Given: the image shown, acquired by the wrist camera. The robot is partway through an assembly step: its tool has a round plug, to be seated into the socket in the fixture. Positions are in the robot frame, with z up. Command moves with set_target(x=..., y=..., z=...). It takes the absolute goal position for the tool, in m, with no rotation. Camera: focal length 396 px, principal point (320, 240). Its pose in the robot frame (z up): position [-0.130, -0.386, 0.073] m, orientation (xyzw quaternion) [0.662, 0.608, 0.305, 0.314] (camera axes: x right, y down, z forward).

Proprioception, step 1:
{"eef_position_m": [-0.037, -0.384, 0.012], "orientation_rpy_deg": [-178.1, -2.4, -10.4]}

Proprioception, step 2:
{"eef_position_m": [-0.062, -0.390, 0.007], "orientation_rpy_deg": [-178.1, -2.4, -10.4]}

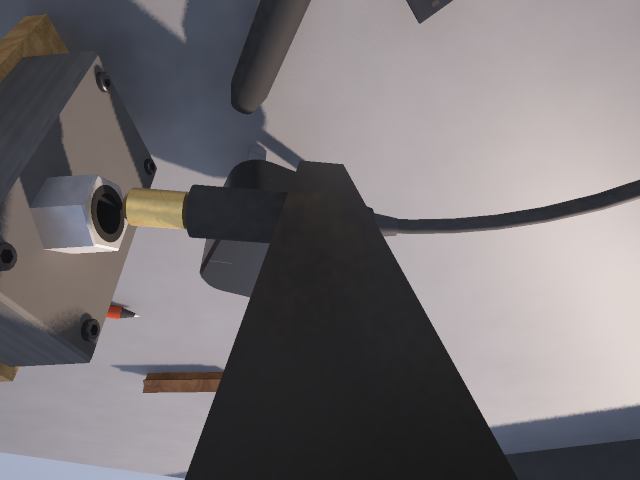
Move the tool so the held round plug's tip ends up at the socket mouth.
set_target(x=-0.064, y=-0.392, z=0.011)

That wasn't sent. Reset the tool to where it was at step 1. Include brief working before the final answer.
Now at [-0.062, -0.390, 0.007]
Move by [0.025, 0.006, 0.005]
x: -0.062 + 0.025 = -0.037
y: -0.390 + 0.006 = -0.384
z: 0.007 + 0.005 = 0.012
So: set_target(x=-0.037, y=-0.384, z=0.012)
